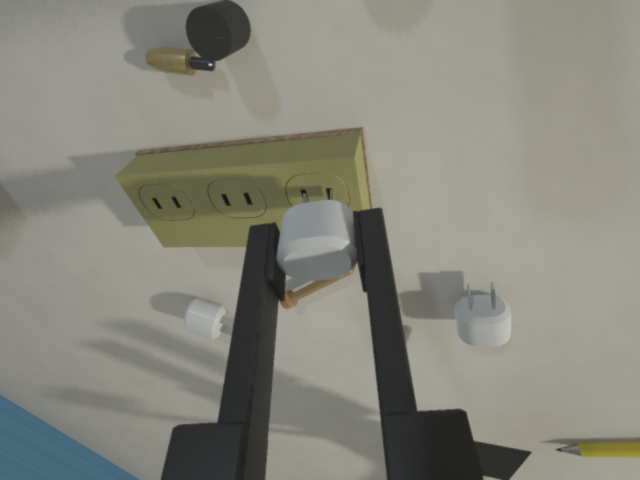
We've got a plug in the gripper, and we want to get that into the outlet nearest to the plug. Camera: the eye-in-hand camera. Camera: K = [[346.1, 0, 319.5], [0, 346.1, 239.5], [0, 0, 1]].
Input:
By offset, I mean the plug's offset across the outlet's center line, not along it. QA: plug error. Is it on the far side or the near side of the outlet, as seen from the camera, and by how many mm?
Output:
Near side, 3 mm
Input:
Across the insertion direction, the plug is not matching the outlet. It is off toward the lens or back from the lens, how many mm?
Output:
Toward the lens, 3 mm.
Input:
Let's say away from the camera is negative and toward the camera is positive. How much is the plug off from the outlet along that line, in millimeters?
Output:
+3 mm
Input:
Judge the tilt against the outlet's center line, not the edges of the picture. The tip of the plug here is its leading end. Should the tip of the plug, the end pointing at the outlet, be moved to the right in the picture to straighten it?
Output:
Yes
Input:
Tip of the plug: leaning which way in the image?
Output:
Left
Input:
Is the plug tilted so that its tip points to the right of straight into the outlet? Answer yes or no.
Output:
no
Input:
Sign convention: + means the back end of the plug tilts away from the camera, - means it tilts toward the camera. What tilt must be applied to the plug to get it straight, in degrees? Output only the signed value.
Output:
+5
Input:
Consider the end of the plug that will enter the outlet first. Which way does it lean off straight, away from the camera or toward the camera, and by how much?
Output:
Away from the camera, 5°
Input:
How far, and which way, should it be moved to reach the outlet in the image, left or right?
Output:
1 mm left
